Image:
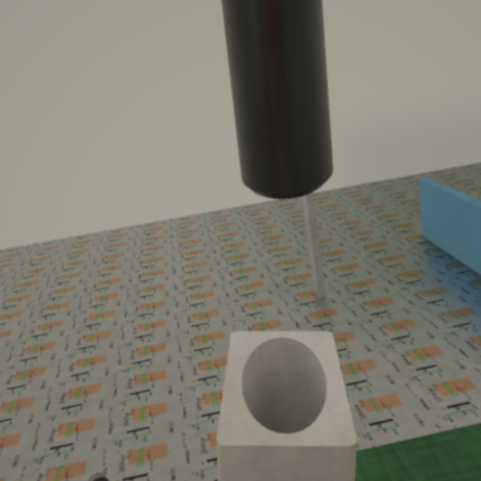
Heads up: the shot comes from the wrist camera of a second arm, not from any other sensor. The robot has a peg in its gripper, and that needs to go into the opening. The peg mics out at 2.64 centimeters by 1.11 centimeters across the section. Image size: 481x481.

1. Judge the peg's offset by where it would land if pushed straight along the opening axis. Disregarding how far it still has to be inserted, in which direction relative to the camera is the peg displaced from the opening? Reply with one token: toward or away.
toward
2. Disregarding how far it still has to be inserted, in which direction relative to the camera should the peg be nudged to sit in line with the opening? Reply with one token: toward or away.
away
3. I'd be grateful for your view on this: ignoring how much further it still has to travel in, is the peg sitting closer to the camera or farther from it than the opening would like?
closer
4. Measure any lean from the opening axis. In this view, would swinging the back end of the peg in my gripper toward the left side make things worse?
Yes
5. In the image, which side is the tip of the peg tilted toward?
Right
